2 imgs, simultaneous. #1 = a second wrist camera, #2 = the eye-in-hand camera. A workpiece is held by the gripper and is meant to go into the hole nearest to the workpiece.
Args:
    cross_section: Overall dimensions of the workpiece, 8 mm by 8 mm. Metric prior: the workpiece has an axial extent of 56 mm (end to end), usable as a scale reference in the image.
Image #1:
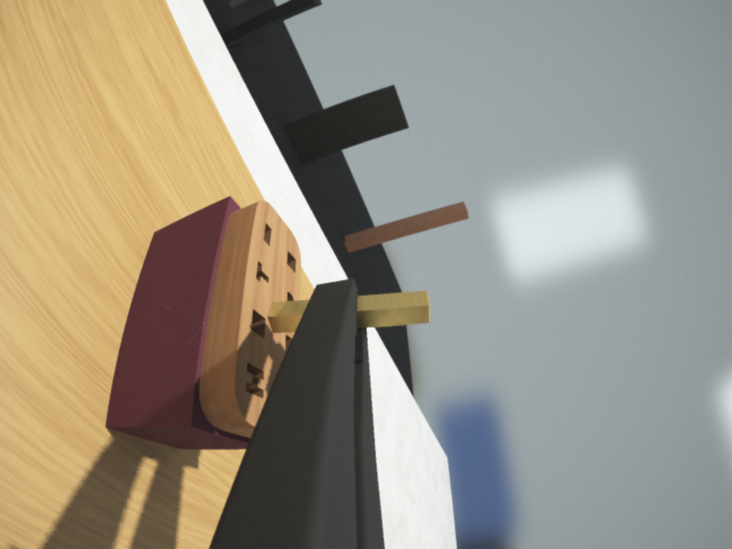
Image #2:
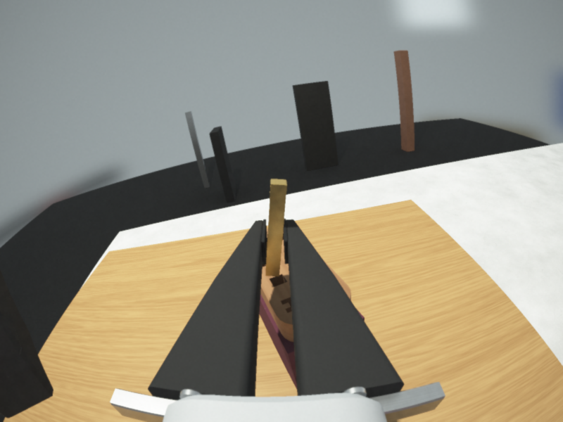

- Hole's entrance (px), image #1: (258, 323)
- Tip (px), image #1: (272, 317)
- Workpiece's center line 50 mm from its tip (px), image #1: (411, 308)
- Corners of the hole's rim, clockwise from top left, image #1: (253, 308), (265, 318), (264, 339), (251, 329)
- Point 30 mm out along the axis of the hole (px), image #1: (330, 306)
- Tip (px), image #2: (272, 272)
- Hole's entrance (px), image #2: (278, 280)
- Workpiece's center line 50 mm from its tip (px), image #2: (277, 193)
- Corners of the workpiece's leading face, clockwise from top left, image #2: (265, 268), (279, 268), (279, 276), (265, 276)
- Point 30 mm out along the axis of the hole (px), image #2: (268, 239)
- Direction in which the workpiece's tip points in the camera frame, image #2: [-0.07, 0.91, 0.42]
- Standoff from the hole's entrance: 7.6 mm
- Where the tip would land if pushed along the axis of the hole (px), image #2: (274, 281)
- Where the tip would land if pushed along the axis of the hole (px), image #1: (255, 321)
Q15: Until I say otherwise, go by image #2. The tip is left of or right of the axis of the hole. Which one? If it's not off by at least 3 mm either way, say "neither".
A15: neither
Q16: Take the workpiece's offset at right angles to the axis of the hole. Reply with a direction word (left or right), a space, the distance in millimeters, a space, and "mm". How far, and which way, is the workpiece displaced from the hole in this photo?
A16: left 2.2 mm
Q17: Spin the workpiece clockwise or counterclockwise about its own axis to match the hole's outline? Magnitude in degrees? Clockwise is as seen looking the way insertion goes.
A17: Counterclockwise, 20°
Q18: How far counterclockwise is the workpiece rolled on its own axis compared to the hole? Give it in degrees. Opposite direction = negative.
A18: -20
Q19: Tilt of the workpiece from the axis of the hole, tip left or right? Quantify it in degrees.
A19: Left, 14°
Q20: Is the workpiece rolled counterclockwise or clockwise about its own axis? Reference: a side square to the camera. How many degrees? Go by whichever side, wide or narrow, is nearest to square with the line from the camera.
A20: Unclear from this view: somewhere between 9° clockwise and 19° counterclockwise. I'd look again from closer, or from another side.
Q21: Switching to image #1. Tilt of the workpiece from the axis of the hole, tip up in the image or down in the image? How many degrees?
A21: Up, 10°
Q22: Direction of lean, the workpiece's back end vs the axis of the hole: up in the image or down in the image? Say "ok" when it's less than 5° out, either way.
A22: Down
